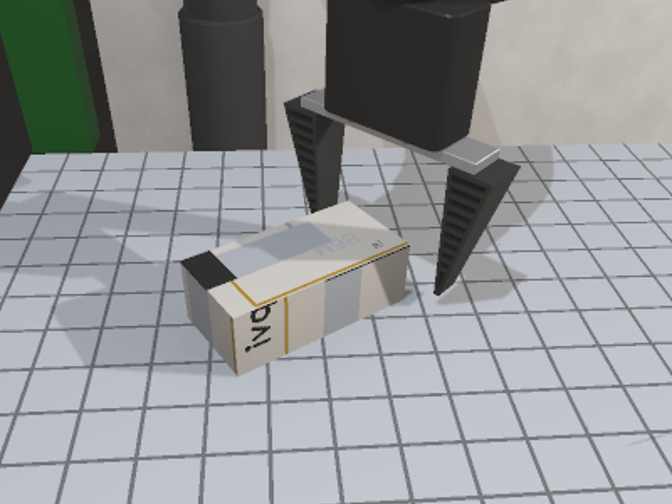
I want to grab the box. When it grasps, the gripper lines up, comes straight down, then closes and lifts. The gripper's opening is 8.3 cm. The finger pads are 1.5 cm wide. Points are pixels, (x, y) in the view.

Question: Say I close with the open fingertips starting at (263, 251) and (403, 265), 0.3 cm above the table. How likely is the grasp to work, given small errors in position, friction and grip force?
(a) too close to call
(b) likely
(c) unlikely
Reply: c
